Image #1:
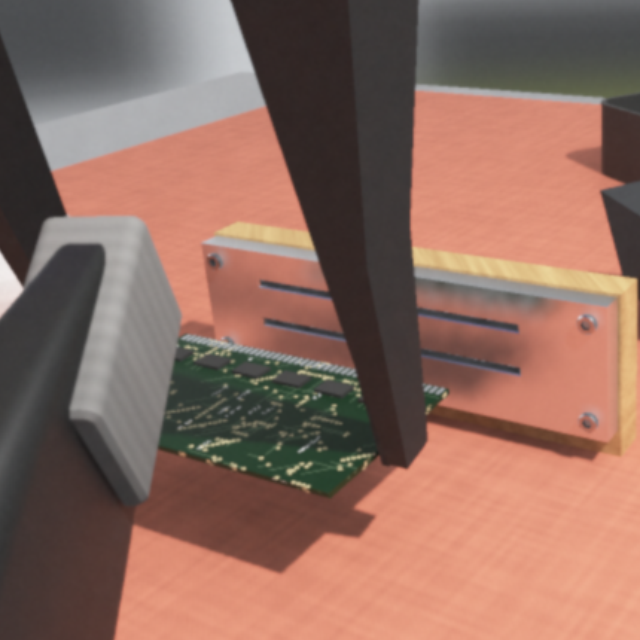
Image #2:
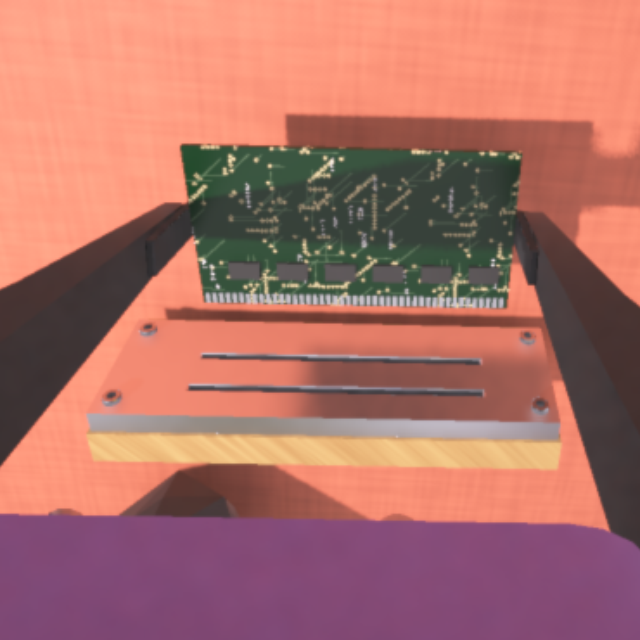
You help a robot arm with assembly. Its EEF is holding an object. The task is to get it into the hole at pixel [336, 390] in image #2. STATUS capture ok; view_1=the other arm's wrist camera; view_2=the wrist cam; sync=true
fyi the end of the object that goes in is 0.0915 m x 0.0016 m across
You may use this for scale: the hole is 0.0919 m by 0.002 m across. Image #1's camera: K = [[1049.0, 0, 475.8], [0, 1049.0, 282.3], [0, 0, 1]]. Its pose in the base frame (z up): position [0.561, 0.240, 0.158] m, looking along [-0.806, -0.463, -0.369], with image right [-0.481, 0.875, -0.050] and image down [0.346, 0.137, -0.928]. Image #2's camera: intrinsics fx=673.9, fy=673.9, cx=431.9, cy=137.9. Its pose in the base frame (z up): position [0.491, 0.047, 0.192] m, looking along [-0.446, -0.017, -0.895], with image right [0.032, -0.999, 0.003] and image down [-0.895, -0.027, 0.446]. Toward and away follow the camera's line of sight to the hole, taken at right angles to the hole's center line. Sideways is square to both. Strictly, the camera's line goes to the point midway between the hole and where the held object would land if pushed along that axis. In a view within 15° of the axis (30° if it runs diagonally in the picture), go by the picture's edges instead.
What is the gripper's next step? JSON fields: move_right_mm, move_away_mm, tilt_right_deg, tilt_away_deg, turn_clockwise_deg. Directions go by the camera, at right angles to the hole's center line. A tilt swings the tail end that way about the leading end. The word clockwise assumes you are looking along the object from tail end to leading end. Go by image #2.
{"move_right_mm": -7.0, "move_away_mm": -6.5, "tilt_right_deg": 0, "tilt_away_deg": 0, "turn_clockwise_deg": 0}
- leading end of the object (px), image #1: [308, 361]
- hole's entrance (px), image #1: [379, 304]
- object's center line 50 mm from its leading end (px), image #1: [184, 445]
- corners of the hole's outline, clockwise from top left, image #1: [263, 281], [511, 324], [511, 331], [264, 287]
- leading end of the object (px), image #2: [356, 304]
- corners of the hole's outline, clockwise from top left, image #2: [195, 384], [477, 390], [477, 395], [193, 389]
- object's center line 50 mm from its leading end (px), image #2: [352, 158]
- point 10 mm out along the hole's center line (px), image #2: [335, 366]
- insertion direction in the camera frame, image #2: [-0.03, 0.89, 0.45]
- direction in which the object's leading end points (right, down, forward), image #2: [-0.03, 0.90, 0.44]
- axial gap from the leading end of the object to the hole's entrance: 28 mm
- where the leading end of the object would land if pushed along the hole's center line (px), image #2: [357, 372]
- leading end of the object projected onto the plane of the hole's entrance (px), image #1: [365, 323]
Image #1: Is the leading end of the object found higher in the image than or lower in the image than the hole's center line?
lower
